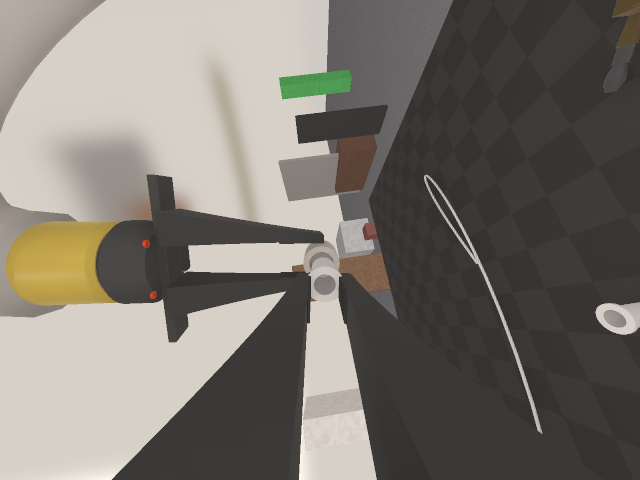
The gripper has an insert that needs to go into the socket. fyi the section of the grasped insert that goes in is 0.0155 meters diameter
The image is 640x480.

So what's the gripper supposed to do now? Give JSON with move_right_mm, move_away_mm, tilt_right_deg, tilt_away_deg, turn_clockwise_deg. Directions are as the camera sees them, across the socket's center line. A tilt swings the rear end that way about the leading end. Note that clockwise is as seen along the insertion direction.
{"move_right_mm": -0.7, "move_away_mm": -0.4, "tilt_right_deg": 0, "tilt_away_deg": 0, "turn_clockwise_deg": 0}

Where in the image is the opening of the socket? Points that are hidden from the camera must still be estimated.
(321, 264)

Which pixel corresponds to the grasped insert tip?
(323, 268)

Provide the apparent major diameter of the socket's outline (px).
25

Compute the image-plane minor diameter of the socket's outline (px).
24

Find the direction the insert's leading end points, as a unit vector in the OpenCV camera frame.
[-0.01, -0.21, 0.98]

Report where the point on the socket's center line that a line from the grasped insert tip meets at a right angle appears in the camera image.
(322, 267)

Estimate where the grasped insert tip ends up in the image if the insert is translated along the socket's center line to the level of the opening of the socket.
(322, 264)
